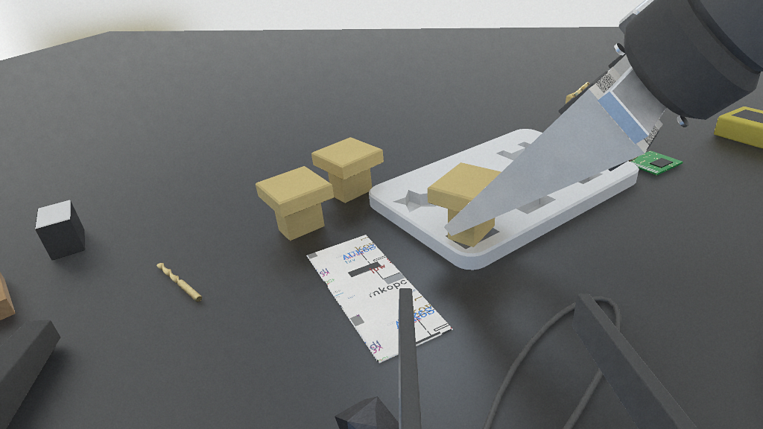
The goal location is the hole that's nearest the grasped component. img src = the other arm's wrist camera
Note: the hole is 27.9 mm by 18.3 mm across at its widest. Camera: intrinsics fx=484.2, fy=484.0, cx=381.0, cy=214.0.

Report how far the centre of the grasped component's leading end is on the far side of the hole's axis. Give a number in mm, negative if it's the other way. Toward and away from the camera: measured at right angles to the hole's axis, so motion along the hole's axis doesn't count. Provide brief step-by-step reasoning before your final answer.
Leading end at x=471, y=232, hole at x=472, y=233
Gap along the axis ≈ 0.1 mm
Pushed straight in, it lands at x=471, y=232
Its miss has a component of 1.4 px away from the camera
Scale that way ≈ 0.91 px/mm
Offset = 1.4 / 0.91 = 1.5 mm
Answer: 1.5

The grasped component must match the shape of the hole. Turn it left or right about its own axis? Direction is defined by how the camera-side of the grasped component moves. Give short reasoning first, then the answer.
Across its leading end, its midline runs from x=459, y=228 to x=484, y=236
Matched to the hole, that would run from x=461, y=226 to x=481, y=238
So it's rolled about 18° right
Answer: left

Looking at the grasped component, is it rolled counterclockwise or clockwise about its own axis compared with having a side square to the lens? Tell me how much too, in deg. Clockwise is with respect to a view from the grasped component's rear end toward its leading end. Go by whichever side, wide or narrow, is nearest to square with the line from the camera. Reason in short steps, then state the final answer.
Across its leading end, its midline runs from x=459, y=228 to x=484, y=236
Square to the camera, that would run from x=457, y=231 to x=486, y=232
So it's rolled about 28° clockwise
Answer: 28° clockwise
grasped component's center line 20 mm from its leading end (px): x=472, y=203
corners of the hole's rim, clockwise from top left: x=445, y=236, x=478, y=219, x=499, y=231, x=465, y=249
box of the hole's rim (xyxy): [445, 219, 499, 249]
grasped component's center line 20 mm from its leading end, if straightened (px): x=472, y=203
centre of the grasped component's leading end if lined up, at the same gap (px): x=472, y=233
